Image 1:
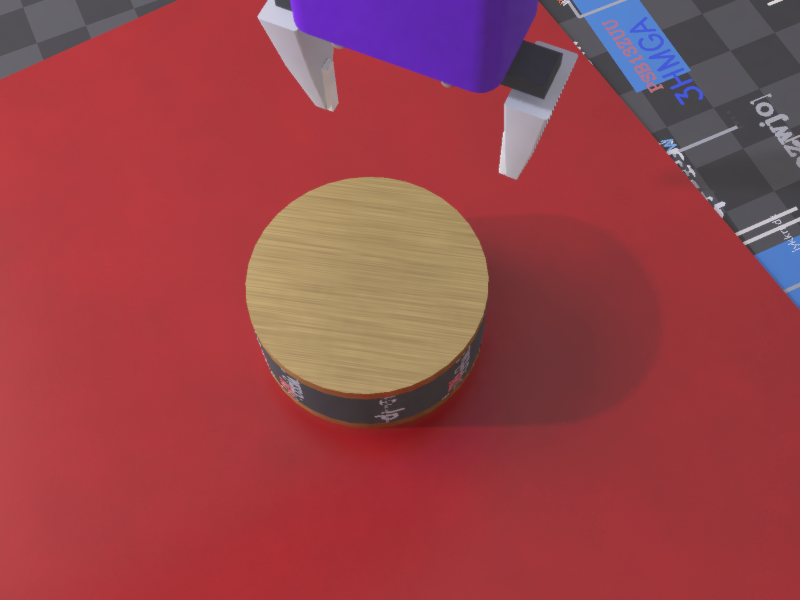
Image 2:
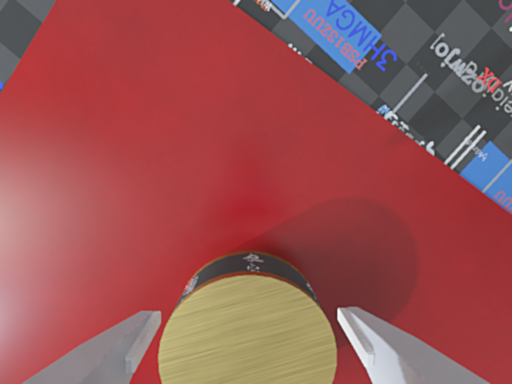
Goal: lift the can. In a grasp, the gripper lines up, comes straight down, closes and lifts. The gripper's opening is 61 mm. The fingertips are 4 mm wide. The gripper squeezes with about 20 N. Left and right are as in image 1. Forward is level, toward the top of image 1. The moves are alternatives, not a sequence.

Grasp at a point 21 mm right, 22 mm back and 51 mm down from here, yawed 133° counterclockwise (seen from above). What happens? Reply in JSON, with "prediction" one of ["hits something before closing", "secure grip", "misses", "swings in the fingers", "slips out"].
{"prediction": "slips out"}

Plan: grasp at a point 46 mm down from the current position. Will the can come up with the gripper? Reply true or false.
false
